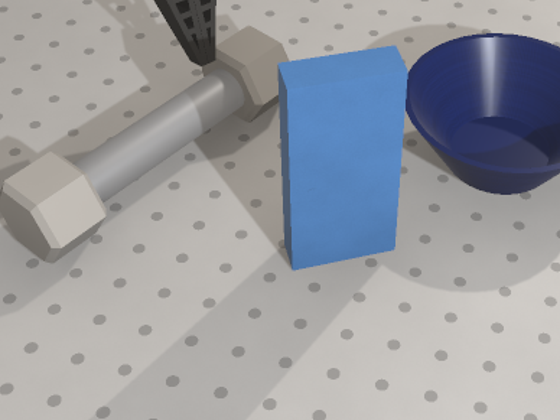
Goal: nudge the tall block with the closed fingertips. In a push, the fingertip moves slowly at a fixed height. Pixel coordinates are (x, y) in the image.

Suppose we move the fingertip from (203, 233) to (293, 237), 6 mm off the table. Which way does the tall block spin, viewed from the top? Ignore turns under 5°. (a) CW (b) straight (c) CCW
b
